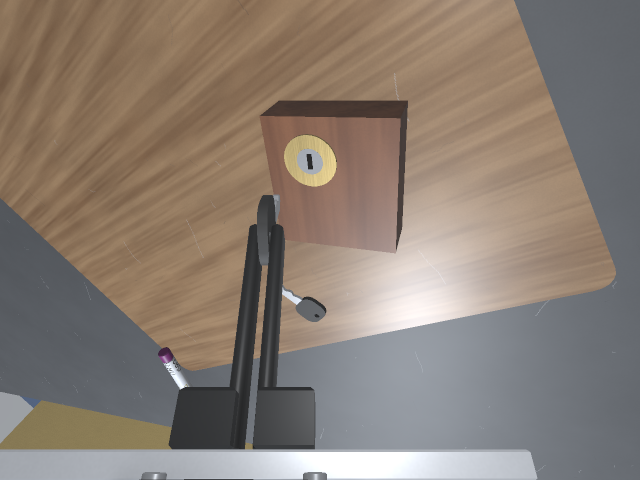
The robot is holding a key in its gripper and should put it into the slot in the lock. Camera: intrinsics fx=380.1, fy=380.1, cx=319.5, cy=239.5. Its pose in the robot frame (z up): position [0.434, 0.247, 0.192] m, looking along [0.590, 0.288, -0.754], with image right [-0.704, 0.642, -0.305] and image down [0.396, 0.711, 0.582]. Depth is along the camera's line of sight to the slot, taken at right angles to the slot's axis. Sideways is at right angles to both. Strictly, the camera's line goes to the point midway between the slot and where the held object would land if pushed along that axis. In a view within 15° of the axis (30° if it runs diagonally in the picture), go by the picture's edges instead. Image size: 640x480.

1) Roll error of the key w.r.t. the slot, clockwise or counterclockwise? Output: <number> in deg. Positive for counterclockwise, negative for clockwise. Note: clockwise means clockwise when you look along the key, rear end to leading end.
-3.3
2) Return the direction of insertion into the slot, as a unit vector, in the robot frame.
[0.00, 0.00, -1.00]
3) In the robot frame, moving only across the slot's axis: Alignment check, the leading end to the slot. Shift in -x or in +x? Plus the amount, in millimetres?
+x, 0.2 mm
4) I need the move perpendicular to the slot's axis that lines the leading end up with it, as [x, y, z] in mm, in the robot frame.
[0.2, 1.6, 0.0]
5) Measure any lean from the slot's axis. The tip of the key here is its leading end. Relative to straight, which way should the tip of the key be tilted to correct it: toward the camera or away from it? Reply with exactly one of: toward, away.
toward
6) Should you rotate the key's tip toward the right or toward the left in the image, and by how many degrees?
Toward the right, 6.7°
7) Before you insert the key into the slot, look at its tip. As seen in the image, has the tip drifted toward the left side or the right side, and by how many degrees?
The left side, 6.7 degrees
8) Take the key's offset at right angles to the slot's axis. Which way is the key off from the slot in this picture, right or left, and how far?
Left, 1.5 mm
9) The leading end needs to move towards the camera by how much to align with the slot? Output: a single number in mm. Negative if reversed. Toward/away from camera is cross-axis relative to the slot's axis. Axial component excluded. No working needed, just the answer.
-0.6
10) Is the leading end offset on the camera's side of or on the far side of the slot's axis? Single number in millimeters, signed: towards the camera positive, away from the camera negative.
0.6
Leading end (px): (277, 198)
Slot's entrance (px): (309, 161)
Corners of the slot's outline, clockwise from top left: (306, 153), (311, 154), (313, 169), (308, 169)
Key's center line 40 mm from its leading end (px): (265, 237)
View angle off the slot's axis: 32.0°
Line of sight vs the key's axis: 19.5°
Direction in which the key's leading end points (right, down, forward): [0.00, -0.42, 0.91]
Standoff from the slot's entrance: 39.7 mm
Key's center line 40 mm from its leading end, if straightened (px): (232, 256)
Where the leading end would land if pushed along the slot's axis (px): (308, 159)
